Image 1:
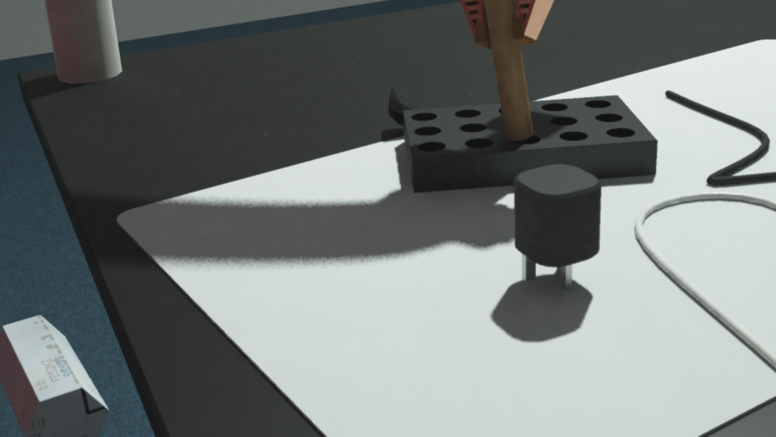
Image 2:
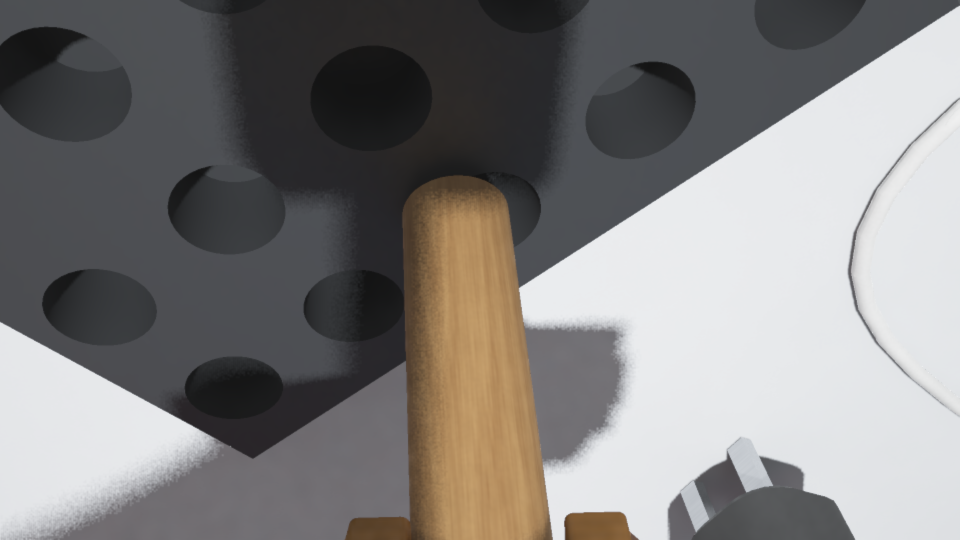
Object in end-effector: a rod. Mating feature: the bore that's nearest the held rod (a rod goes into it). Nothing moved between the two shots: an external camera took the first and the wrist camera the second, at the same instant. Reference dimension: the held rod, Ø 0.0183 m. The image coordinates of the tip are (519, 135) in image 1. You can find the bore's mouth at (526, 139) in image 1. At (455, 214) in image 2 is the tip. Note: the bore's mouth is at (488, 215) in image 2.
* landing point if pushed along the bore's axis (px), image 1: (519, 137)
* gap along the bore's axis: 1.5 mm
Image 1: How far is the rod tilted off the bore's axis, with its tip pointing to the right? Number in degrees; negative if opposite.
8
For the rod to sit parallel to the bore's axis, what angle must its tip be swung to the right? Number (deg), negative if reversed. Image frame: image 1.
-8
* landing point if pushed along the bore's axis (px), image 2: (454, 209)
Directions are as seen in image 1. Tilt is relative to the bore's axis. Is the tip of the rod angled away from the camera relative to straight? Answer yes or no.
yes
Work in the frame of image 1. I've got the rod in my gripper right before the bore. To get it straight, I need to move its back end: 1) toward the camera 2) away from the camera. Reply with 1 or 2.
2
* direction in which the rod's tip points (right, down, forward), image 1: [0.20, 0.88, 0.44]
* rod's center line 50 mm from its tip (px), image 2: (476, 476)
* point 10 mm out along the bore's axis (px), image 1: (526, 125)
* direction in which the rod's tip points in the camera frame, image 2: [-0.07, -0.75, 0.66]
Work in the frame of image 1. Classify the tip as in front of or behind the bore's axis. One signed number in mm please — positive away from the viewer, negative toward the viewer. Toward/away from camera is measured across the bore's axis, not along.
4.7
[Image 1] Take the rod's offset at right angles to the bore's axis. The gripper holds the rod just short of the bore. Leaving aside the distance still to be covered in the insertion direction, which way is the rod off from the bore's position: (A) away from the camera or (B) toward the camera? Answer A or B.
A
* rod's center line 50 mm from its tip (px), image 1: (508, 64)
